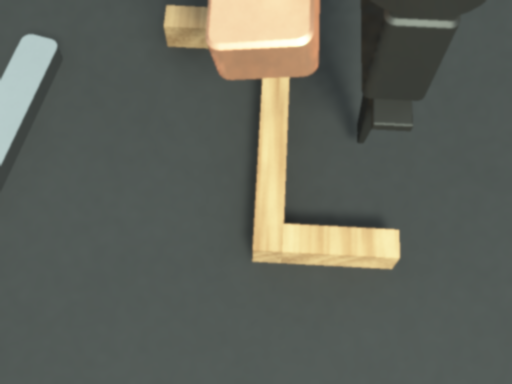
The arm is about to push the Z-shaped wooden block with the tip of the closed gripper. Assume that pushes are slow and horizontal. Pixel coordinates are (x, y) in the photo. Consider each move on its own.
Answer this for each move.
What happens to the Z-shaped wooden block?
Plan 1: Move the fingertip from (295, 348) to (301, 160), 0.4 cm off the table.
It slides, and turns counterclockwise by about 10° (seen from above).
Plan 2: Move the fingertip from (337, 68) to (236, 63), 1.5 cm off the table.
It slides, and turns counterclockwise by about 15° (seen from above).
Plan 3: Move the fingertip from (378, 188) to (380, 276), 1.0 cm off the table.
It slides, and turns clockwise by about 10° (seen from above).
